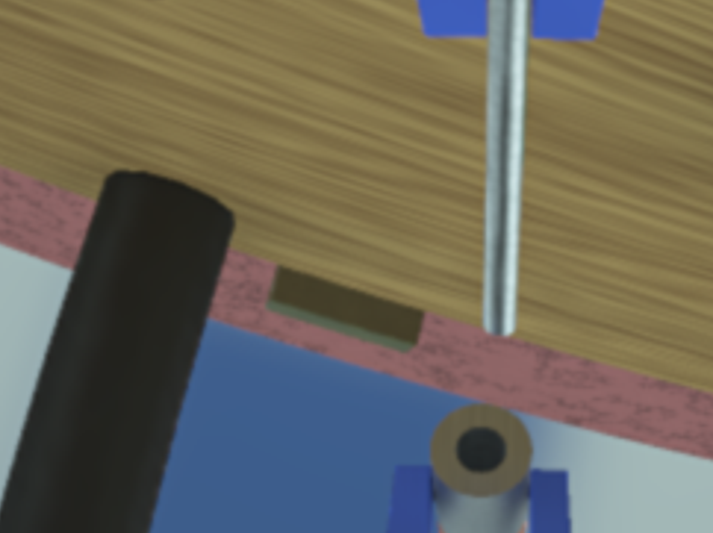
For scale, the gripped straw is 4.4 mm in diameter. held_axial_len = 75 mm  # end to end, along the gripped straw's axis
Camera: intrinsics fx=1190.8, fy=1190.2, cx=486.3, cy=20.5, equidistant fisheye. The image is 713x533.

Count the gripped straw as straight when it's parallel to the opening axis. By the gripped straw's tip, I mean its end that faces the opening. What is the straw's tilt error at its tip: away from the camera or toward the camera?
The tip is off by 10.4° toward the camera.
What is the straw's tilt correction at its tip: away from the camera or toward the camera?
The tip needs 10.4° away from the camera.
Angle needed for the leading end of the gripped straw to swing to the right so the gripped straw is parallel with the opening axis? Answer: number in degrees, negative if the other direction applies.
0.5
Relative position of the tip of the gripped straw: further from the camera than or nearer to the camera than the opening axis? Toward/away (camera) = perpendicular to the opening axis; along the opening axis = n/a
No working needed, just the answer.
further
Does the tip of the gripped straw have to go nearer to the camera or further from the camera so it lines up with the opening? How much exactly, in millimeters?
3 mm nearer
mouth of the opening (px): [481, 449]
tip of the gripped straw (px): [499, 323]
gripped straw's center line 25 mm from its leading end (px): [503, 195]
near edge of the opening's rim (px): [480, 473]
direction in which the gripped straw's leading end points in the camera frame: [-0.01, 0.79, 0.61]
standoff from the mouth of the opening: 40 mm
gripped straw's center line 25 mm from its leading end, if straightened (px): [502, 225]
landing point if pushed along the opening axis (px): [497, 434]
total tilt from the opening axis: 10.4°
